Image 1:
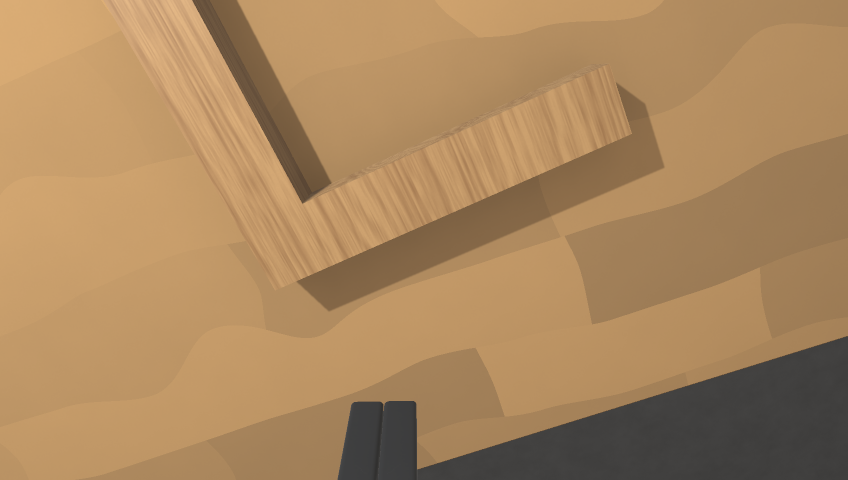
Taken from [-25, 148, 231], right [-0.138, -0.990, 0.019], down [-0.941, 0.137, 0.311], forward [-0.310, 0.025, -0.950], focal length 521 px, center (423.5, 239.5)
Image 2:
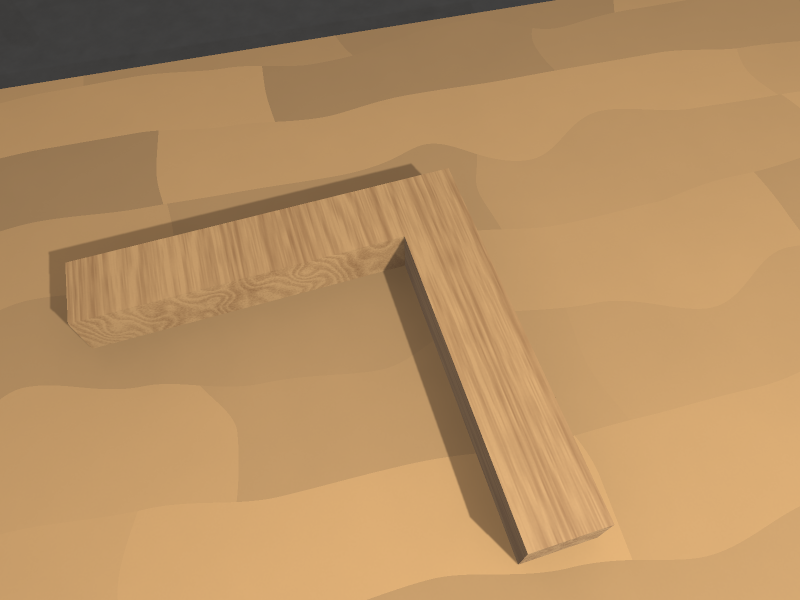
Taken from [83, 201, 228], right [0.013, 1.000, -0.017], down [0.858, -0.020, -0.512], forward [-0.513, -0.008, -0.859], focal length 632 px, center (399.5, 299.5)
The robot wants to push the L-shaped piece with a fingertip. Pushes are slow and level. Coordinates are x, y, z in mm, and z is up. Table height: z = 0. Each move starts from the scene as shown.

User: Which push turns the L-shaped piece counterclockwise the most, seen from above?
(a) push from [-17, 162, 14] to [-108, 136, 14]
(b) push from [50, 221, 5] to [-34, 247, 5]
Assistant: (b)

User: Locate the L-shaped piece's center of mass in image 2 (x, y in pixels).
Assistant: [365, 304]

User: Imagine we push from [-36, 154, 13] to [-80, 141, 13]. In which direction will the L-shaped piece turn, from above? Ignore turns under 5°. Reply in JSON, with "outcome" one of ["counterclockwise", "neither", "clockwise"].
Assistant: {"outcome": "clockwise"}

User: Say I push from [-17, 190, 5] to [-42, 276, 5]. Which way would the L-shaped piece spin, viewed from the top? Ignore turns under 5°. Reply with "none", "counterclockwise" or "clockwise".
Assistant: counterclockwise
